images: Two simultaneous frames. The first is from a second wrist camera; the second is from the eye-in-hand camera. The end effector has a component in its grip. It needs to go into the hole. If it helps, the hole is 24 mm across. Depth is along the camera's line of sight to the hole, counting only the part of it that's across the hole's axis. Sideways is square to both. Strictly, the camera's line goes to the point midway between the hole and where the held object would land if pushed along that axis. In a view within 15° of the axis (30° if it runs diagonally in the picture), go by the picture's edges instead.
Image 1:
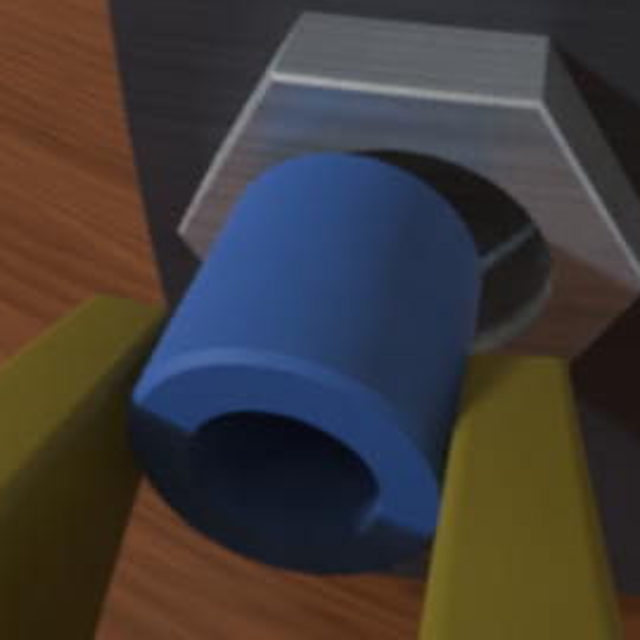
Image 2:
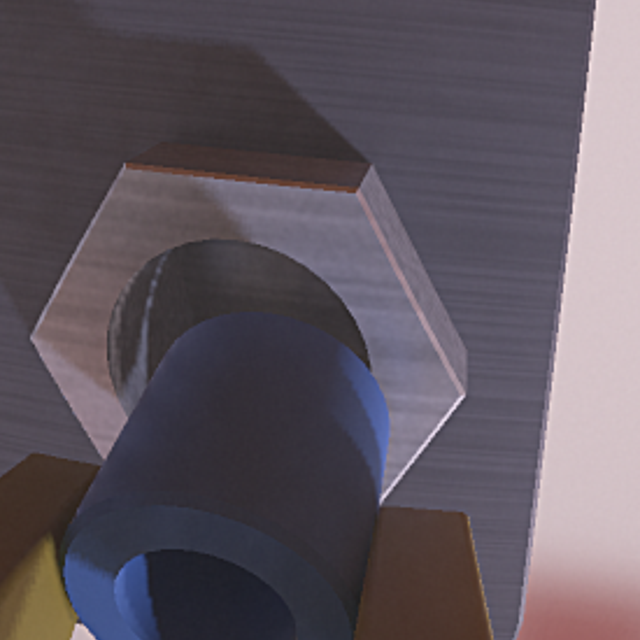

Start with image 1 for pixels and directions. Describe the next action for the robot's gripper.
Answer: Tilt the component's back end 7.2° away from the camera, pivoting on its leading end. Shift the component 4 mm right and 1 mm away from the camera. Then push it straight in.
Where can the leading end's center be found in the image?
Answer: (352, 266)
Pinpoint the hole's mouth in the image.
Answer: (406, 267)
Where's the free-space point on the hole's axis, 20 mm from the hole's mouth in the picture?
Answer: (365, 464)
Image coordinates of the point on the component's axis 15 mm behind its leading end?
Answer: (309, 394)
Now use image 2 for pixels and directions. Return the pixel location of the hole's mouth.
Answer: (234, 372)
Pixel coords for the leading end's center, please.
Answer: (270, 417)
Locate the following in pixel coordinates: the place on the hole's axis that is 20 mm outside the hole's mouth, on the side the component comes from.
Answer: (166, 494)
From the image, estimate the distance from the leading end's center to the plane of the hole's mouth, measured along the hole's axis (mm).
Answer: 3
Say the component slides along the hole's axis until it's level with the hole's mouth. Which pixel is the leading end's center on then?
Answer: (277, 401)
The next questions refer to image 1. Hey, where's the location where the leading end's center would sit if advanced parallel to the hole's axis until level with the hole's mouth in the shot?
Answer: (359, 240)
